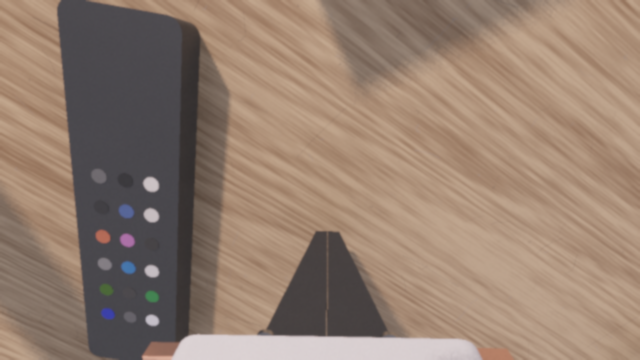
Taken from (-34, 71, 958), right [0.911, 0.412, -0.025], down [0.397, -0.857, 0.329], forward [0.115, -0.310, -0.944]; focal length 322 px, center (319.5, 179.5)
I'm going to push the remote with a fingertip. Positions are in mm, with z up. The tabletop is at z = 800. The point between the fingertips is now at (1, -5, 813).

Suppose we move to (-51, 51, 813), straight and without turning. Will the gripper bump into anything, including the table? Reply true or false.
false

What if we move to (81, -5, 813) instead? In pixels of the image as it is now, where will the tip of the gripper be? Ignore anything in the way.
(462, 298)

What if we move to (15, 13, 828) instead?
(371, 239)

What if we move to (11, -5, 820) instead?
(346, 257)

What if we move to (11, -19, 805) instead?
(334, 261)

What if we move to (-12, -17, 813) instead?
(295, 250)
